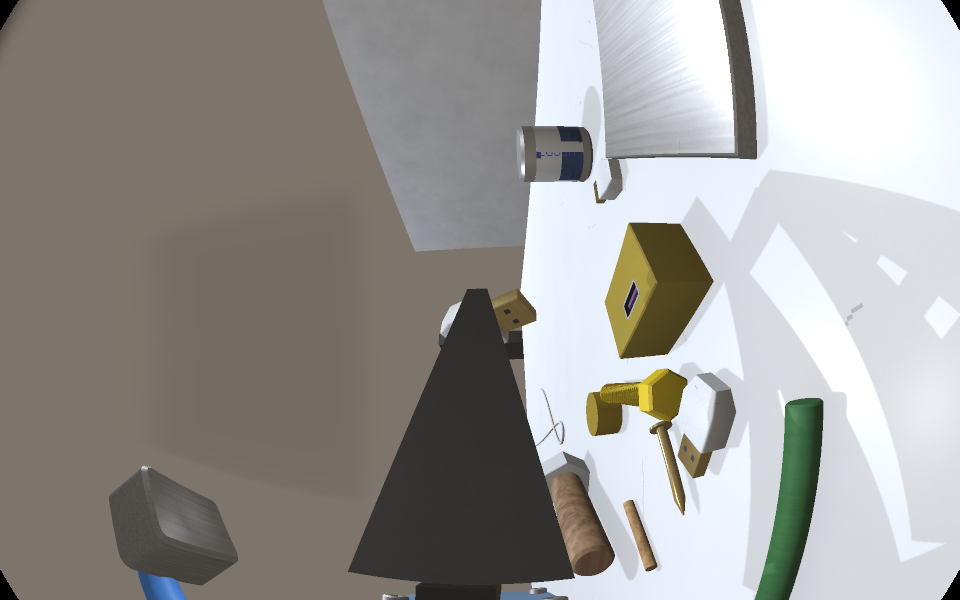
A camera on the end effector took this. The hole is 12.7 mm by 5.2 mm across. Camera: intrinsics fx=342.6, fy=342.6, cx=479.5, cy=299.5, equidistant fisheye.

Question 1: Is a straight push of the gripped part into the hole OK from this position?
No. Tilt the gripped part's rear end 19 degrees up in the image and 27 degrees towards the camera, pivoting on its tip. Turn it 5 degrees clockwise, as seen from its rear end. Then slide it straight in.
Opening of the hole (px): (630, 300)
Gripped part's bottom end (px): (527, 304)
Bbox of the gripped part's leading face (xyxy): [517, 287, 537, 321]
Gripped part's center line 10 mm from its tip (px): (500, 315)
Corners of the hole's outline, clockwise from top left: (633, 280), (638, 293), (627, 318), (624, 306)
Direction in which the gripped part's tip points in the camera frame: [0.81, -0.36, -0.46]
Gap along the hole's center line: 34.1 mm
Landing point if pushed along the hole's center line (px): (630, 300)
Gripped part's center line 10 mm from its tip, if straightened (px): (495, 306)
